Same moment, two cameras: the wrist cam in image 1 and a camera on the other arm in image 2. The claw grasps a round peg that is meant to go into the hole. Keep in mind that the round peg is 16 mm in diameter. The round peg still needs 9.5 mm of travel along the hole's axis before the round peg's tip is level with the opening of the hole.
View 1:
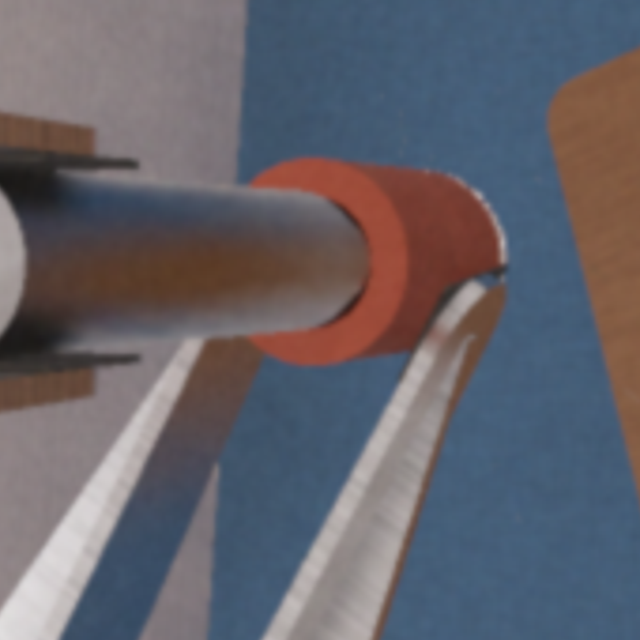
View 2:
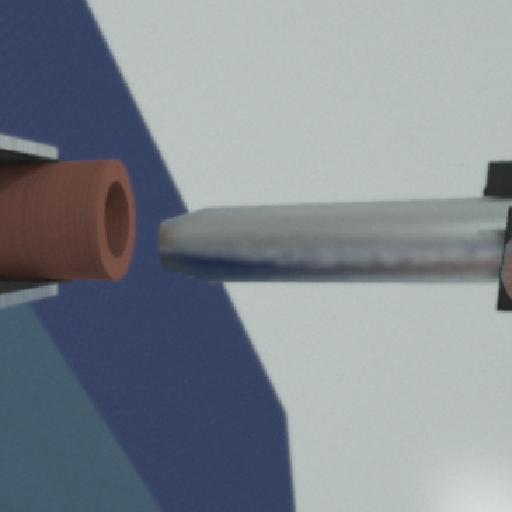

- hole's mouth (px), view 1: (309, 261)
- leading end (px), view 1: (329, 260)
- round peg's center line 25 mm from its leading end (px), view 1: (233, 260)
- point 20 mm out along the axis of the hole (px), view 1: (239, 263)
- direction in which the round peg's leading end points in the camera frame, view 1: [0.50, 0.00, 0.87]
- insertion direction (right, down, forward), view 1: [0.49, -0.01, 0.87]
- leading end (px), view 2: (164, 245)
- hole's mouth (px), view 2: (117, 219)
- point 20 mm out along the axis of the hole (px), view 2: (209, 218)
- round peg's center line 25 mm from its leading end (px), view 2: (284, 243)
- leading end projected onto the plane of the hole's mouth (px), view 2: (123, 245)
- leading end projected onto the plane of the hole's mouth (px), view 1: (359, 259)
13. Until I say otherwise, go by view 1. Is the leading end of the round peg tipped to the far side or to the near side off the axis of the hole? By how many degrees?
near side, 1 degree
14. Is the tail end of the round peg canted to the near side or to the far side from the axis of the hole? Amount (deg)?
far side, 1 degree
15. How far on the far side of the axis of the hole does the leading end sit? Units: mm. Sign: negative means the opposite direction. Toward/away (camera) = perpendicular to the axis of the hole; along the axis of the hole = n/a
-6.8
